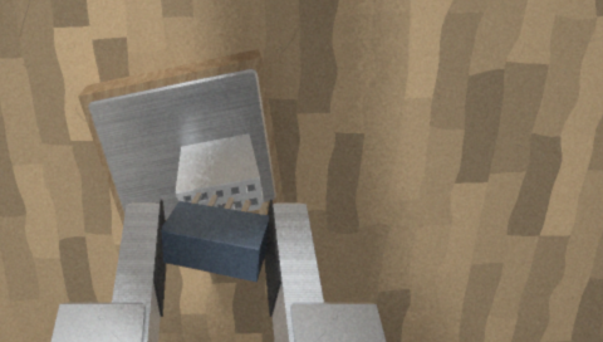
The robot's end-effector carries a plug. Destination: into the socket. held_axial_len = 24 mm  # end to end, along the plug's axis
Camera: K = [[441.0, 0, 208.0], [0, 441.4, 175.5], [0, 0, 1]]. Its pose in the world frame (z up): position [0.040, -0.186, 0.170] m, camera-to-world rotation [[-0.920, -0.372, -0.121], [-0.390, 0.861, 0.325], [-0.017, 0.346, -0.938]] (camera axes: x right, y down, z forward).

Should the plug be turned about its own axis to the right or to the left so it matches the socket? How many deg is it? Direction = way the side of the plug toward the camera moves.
12 deg left

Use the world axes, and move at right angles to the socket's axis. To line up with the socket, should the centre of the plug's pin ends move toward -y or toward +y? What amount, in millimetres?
2.4 mm +y

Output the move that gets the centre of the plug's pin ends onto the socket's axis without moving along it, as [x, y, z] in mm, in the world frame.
[2.3, 2.4, -0.1]

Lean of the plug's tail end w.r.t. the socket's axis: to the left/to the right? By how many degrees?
18 deg left

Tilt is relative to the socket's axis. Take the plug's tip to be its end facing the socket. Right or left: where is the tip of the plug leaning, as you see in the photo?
right
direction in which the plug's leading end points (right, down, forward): [0.29, -0.48, 0.83]
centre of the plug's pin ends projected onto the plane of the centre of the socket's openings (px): (230, 197)

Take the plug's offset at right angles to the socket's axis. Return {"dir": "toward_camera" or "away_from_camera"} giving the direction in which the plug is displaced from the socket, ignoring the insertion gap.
{"dir": "toward_camera"}

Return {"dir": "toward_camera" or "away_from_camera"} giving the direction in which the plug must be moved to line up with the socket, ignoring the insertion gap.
{"dir": "away_from_camera"}

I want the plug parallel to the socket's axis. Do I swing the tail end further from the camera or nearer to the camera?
nearer
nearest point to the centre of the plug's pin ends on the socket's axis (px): (221, 210)

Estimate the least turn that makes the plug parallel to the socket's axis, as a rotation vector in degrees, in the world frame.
[10, -15, 2]
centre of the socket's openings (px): (220, 201)
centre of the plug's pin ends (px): (231, 206)
